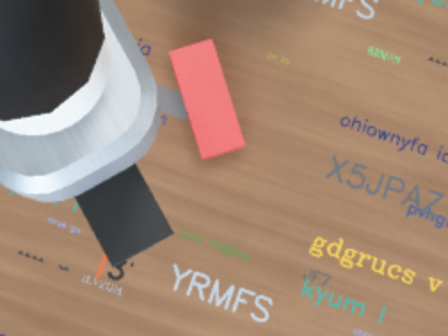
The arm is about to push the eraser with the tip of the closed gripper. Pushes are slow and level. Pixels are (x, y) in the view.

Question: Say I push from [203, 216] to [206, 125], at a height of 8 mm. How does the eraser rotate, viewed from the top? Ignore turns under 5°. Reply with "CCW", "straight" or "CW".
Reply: straight
